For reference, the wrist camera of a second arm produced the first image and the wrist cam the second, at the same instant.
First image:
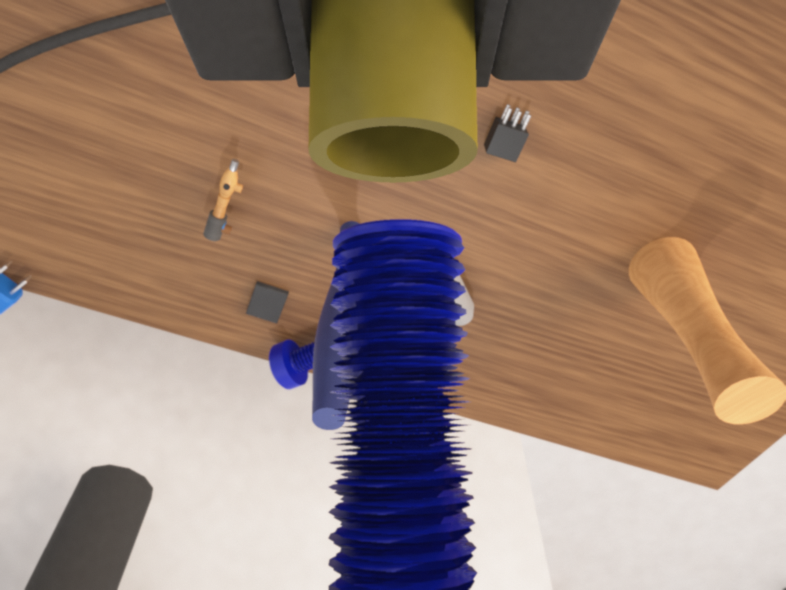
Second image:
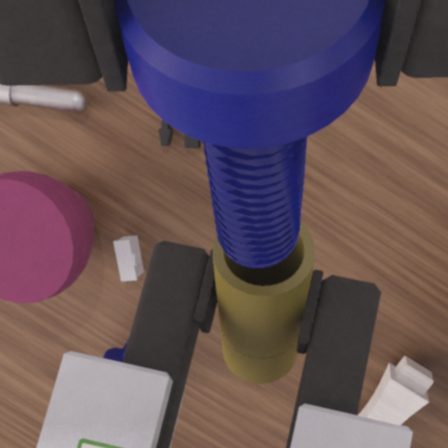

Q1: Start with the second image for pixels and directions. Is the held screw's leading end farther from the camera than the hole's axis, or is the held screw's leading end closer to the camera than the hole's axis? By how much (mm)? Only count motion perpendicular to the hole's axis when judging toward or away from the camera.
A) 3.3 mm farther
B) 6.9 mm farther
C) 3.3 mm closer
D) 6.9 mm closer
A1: C
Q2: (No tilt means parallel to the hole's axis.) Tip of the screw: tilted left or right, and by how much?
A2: Right by 1.5°
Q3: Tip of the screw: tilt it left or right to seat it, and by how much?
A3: Left by 1.5°
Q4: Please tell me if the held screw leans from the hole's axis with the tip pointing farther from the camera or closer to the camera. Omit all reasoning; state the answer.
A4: Farther
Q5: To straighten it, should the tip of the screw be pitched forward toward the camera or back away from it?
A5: The tip should be pitched forward toward the camera.
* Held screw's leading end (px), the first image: (397, 239)
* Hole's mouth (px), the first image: (392, 154)
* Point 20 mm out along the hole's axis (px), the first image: (392, 309)
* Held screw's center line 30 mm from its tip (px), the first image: (401, 503)
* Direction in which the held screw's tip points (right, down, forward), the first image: [-0.01, -0.98, 0.21]
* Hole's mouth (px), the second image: (263, 250)
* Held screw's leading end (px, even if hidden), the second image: (258, 232)
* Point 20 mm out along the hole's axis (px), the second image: (265, 193)
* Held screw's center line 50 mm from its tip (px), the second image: (250, 32)
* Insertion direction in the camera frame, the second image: [0.01, 0.40, 0.92]
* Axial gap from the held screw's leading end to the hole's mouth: 12.0 mm
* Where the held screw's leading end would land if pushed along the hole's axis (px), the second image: (257, 263)
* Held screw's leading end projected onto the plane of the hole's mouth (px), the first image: (397, 143)
